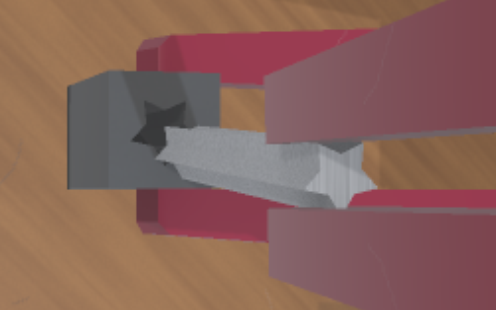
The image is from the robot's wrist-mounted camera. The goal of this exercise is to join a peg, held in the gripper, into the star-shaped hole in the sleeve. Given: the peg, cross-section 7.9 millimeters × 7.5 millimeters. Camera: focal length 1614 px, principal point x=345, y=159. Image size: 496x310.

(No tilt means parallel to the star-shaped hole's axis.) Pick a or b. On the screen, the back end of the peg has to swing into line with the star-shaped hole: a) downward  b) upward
b

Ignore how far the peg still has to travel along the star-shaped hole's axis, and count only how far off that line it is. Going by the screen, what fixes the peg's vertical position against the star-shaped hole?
Bring it higher

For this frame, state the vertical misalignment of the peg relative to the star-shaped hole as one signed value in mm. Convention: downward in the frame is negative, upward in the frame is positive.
-2.8 mm

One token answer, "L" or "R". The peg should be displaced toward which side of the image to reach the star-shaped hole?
L

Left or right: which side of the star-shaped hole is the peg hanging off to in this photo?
right
